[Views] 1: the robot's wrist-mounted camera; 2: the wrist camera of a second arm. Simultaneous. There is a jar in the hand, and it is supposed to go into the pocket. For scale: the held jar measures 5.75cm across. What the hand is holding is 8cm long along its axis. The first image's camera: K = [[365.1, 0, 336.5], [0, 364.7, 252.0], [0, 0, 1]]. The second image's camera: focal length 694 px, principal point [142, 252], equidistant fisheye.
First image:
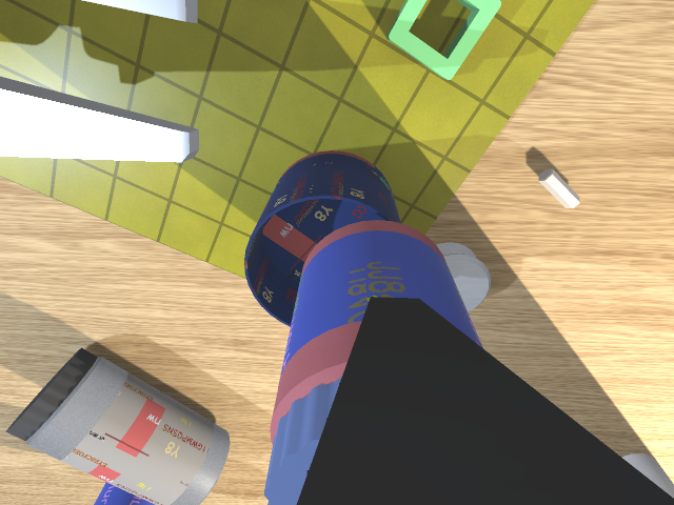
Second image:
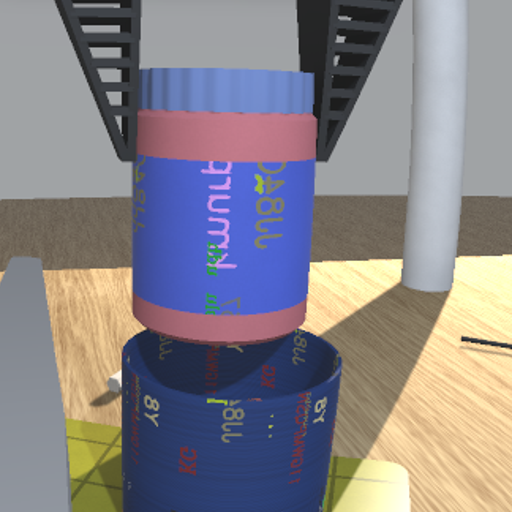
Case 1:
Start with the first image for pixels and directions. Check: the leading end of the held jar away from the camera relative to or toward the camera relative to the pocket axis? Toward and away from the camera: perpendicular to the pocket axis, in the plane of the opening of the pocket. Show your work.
The first image: leading end at [373, 283], pocket at [327, 273]
The second image: leading end at [218, 316], pocket at [232, 353]
Let g be the gap along the axis, d the offset away from the first image's camera, and s the offset to the right in the first image
s ≈ 18.7 mm
In the first image it looks 2.2 mm out along the axis: 0.56 g + 0.82 d - 0.09 s = 2.2
In the second image it looks 11.9 mm out along the axis: 0.93 g + 0.12 d + 0.35 s = 11.9
Solving: g = 5.6 mm, d = 0.9 mm
So: away
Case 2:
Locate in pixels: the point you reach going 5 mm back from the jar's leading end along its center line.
[374, 291]
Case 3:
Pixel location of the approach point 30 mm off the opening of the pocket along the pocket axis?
[322, 322]
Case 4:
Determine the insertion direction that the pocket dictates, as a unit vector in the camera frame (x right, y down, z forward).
[0.03, -0.51, 0.86]
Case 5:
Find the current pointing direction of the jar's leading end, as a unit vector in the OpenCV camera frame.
[0.03, -0.51, 0.86]
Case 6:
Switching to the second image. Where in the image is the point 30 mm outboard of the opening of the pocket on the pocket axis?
[236, 258]
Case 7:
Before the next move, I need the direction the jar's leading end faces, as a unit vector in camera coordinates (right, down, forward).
[-0.01, 0.97, 0.24]
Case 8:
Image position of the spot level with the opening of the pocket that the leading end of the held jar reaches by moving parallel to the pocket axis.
[218, 332]
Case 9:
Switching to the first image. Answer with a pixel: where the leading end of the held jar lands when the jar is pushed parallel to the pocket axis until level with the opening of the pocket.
[372, 275]
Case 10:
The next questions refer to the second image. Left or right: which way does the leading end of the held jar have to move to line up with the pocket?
right
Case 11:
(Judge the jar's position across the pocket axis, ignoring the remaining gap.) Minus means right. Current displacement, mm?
4.8 mm
